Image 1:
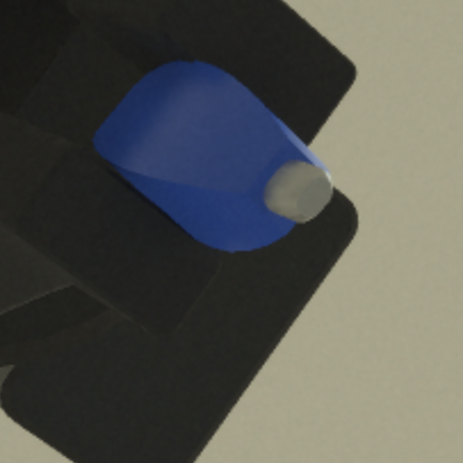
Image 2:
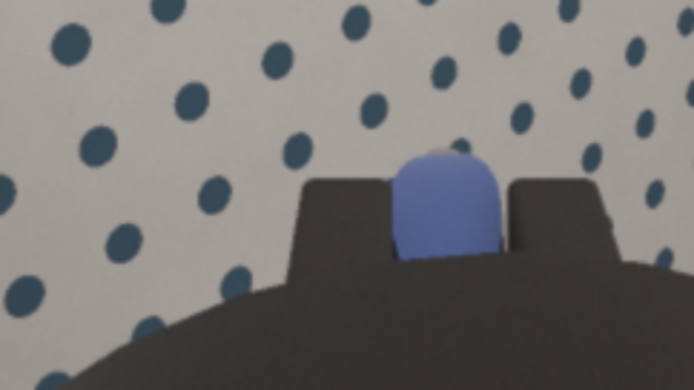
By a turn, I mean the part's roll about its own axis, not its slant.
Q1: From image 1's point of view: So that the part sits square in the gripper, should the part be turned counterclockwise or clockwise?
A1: counterclockwise
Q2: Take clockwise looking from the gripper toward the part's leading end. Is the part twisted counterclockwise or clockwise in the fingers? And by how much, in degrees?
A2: counterclockwise, 4.2°
